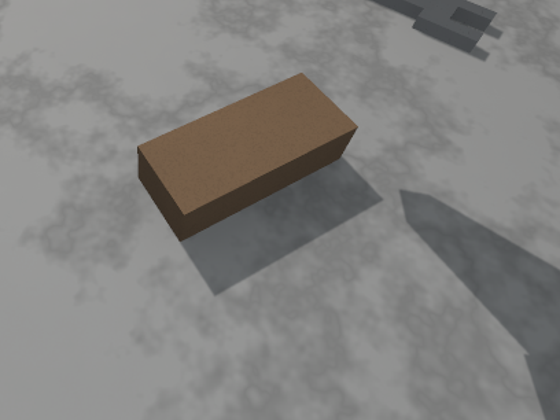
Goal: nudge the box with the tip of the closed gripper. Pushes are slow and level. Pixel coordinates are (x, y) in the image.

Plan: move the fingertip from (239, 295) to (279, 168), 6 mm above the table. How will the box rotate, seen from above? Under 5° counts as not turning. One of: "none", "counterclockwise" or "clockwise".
counterclockwise
